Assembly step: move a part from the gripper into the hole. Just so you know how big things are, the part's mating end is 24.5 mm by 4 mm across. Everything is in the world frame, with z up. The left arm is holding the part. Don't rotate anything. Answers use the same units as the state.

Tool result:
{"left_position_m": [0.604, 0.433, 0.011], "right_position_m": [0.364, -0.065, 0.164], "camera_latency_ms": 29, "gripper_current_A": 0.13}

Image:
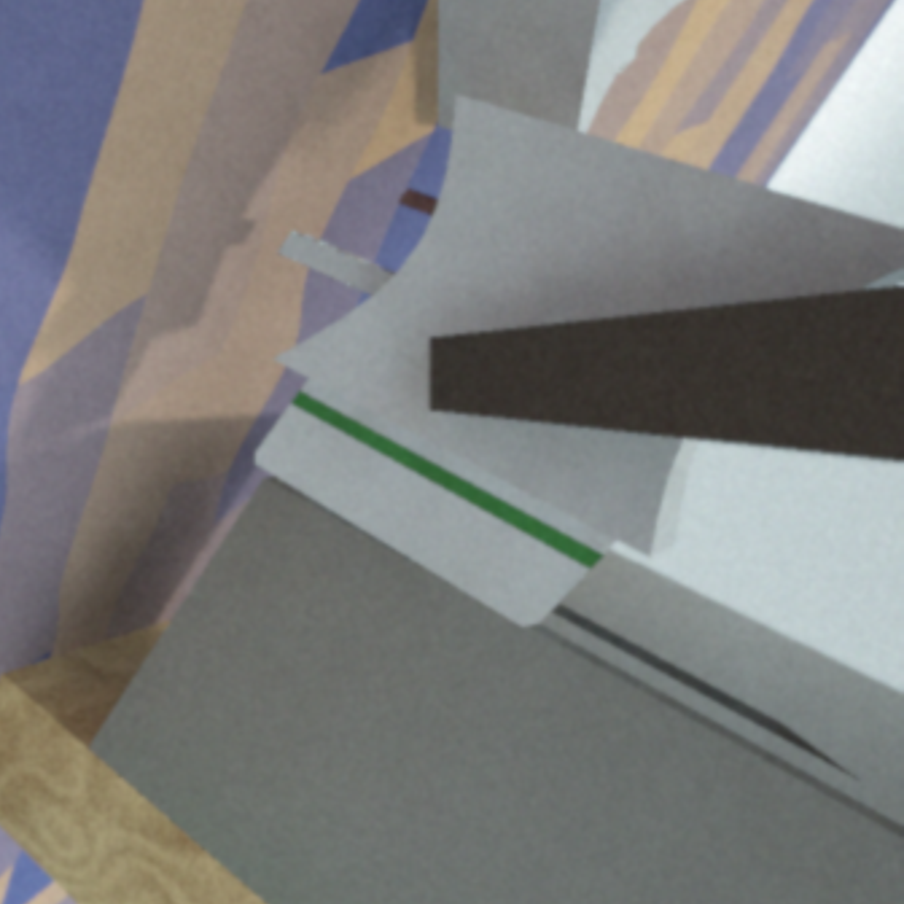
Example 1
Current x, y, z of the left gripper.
[0.604, 0.433, 0.011]
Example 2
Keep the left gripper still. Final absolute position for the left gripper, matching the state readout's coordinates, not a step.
[0.604, 0.433, 0.011]
